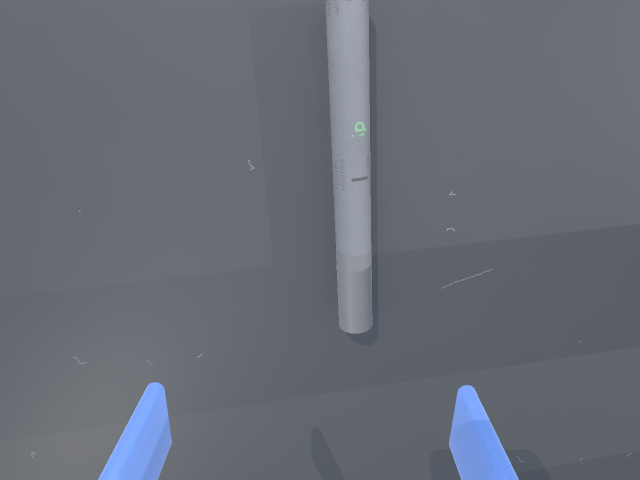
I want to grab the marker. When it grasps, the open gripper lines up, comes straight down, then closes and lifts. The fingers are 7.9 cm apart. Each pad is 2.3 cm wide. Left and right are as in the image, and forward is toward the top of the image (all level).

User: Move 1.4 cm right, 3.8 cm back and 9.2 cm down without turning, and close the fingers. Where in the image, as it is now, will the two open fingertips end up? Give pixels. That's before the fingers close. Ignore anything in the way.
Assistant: [264, 337] and [419, 339]

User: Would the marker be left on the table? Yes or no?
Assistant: Yes
